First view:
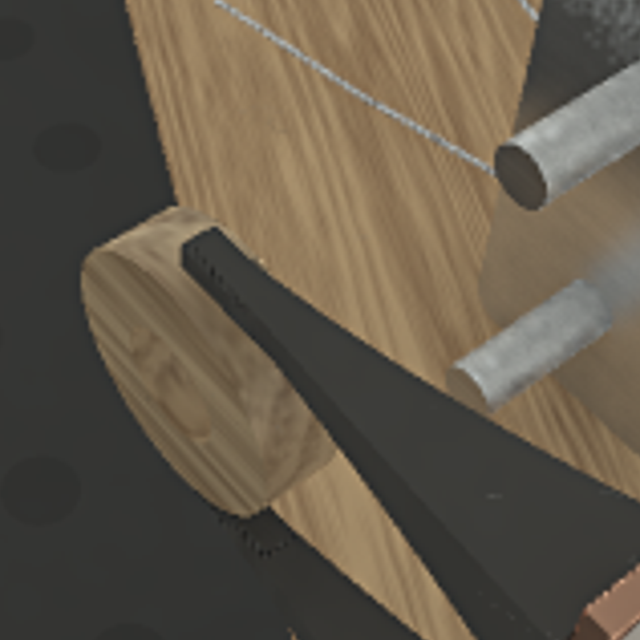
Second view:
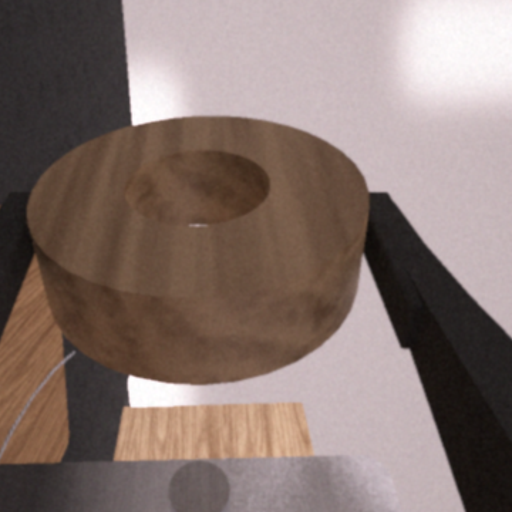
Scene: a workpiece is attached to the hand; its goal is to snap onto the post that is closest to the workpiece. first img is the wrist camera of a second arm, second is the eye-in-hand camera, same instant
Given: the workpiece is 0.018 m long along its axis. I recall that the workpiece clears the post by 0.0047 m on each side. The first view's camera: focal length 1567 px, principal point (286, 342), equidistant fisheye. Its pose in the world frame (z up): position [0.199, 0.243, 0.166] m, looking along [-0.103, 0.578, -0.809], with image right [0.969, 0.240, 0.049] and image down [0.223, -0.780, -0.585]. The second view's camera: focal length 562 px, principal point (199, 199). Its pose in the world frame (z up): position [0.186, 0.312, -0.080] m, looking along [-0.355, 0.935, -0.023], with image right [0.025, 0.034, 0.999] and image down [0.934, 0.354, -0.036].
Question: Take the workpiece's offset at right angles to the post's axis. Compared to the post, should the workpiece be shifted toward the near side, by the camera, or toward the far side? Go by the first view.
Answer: Toward the far side, 3.2 mm.
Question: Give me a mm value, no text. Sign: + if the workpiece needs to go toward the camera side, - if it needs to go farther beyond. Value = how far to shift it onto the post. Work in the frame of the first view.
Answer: -3.2
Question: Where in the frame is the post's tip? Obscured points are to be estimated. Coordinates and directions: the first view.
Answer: (519, 176)
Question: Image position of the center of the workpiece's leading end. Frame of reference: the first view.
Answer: (242, 339)
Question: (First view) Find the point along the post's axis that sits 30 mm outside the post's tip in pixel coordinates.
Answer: (420, 239)
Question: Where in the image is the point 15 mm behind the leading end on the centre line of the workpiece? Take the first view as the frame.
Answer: (181, 378)
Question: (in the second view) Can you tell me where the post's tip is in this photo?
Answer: (199, 489)
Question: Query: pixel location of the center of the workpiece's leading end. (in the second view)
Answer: (201, 262)
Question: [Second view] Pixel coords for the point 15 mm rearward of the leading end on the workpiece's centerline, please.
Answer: (197, 197)
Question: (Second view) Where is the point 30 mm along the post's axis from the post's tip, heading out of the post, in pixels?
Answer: (193, 418)
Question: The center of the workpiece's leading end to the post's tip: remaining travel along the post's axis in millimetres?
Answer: 77.8 mm
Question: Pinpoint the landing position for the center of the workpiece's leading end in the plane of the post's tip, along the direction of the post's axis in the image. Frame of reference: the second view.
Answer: (213, 488)
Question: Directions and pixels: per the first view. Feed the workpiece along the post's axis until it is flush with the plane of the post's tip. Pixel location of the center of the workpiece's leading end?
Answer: (522, 165)
